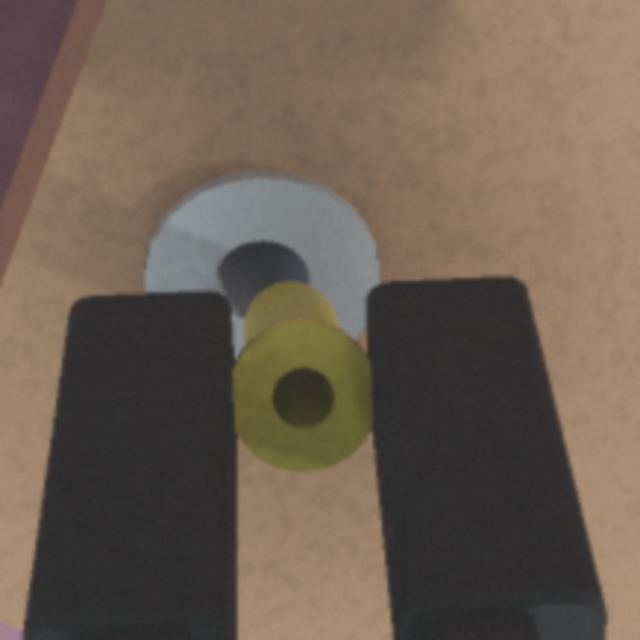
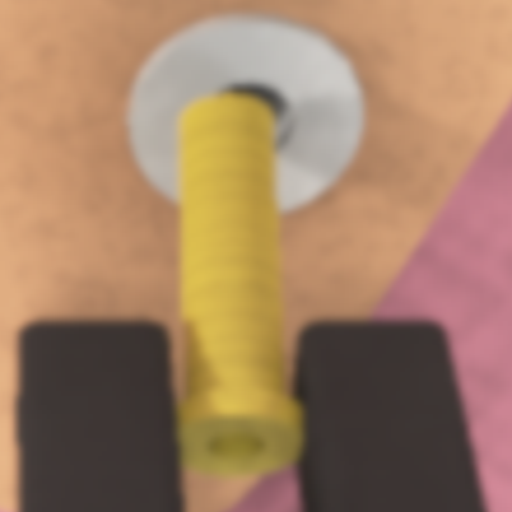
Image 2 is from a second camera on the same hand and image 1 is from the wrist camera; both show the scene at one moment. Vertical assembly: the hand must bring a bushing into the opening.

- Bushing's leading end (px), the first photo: (290, 328)
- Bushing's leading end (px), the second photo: (226, 121)
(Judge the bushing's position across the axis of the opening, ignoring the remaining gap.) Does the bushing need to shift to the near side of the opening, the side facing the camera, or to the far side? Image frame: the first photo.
near
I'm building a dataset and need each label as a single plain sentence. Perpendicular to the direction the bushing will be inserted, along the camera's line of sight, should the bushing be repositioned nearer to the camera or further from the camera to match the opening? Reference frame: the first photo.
It should be repositioned nearer to the camera.
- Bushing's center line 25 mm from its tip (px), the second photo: (235, 415)
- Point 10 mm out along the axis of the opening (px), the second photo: (259, 197)
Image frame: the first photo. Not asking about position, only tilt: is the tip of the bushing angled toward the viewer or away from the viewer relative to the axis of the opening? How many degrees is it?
Away, 22°
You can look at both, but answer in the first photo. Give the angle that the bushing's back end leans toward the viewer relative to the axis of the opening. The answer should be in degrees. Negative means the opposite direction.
22
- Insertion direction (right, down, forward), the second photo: [0.02, -0.60, 0.80]
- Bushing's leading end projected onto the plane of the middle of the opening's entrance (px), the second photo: (222, 97)
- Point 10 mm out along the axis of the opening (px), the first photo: (263, 349)
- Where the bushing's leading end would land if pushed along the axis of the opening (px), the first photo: (290, 306)
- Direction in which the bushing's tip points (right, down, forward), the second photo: [0.04, -0.85, 0.52]
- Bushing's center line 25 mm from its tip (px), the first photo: (302, 390)
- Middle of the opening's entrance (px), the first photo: (262, 281)
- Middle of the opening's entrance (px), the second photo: (247, 123)
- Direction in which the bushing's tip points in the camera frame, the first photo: [-0.02, -0.08, 1.00]
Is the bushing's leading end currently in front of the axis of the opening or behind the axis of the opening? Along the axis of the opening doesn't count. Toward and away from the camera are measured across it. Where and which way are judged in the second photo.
In front
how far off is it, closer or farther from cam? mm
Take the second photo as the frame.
closer, 2.7 mm
